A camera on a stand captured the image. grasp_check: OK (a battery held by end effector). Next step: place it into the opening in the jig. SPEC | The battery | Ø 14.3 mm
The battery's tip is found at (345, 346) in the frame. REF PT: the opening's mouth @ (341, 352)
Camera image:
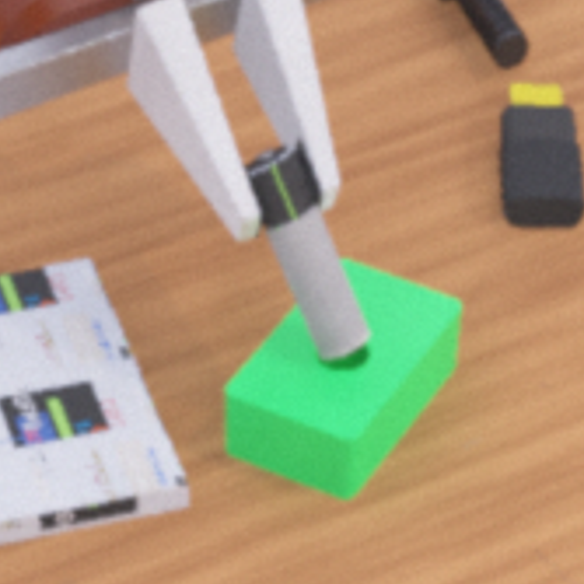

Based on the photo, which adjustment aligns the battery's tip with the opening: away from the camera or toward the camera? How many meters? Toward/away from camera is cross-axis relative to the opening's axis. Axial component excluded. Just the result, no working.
Away, 0.002 m
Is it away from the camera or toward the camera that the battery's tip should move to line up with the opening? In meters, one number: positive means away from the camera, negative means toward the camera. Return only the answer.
+0.002
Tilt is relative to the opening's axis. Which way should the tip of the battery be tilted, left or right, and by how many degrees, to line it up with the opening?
Left, 26.4 degrees
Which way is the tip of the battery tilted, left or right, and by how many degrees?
Right, 26.4 degrees
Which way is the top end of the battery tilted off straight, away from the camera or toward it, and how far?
Away from the camera, 19.2 degrees
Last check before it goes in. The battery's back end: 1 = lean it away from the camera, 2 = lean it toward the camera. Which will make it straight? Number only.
2
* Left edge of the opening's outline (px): (313, 351)
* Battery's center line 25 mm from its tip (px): (306, 254)
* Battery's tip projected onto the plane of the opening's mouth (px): (344, 358)
